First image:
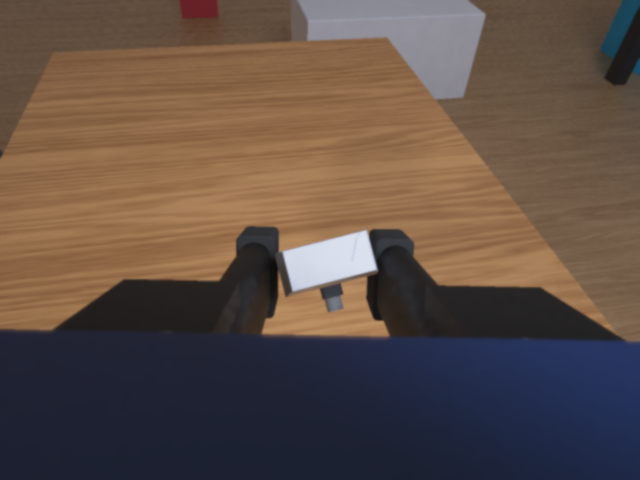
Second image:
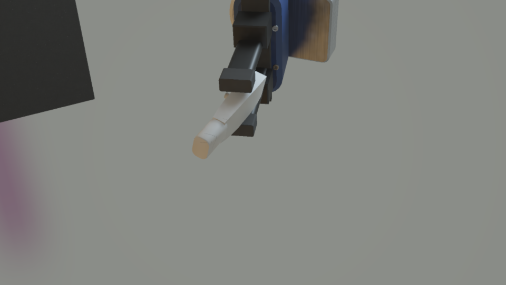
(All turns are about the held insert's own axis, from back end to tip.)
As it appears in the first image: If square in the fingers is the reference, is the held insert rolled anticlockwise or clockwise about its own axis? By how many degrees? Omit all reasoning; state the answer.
15.6° anticlockwise
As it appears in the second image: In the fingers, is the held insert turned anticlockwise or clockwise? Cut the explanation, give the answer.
clockwise
